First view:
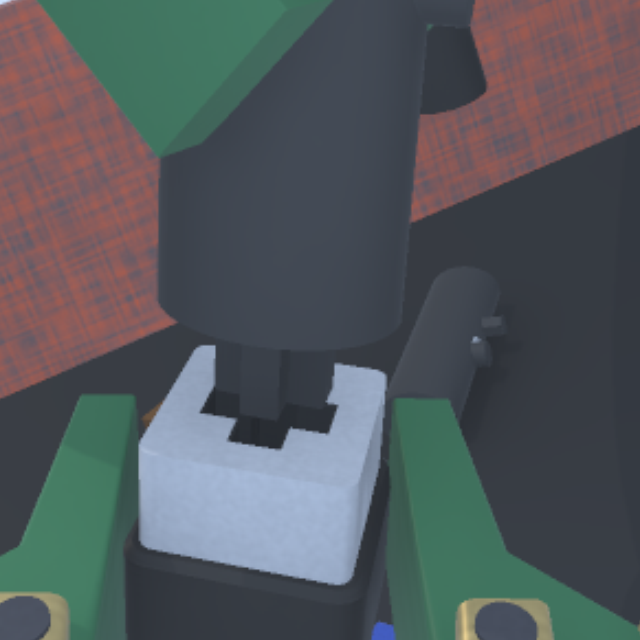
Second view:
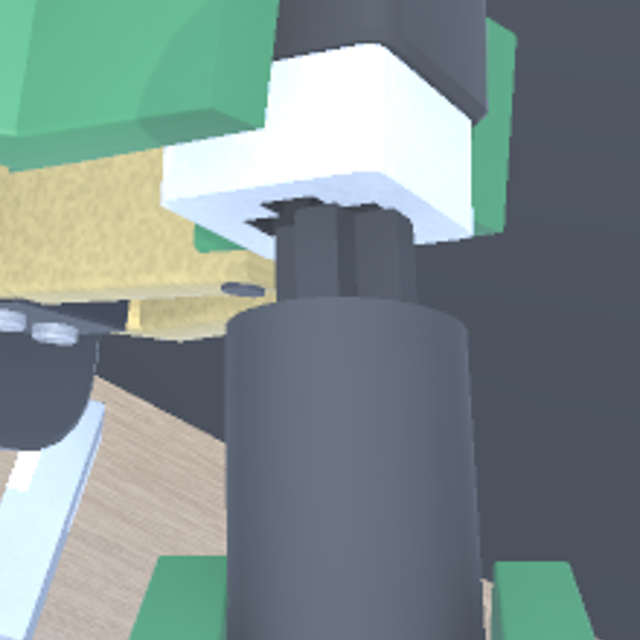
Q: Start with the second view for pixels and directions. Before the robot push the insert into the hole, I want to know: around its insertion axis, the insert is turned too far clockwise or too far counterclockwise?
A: Too far clockwise
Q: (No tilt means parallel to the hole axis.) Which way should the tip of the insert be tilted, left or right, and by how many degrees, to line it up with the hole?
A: Right, 2.6 degrees
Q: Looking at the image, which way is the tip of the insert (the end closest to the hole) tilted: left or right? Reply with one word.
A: left
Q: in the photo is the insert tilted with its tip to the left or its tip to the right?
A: left
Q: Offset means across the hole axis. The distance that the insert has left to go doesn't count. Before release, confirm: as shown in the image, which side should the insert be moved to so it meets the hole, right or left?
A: Left
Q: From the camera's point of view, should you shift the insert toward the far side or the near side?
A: The far side
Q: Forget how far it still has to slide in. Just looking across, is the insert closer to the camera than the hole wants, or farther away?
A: closer
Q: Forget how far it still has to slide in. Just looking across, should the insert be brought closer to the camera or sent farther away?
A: farther away
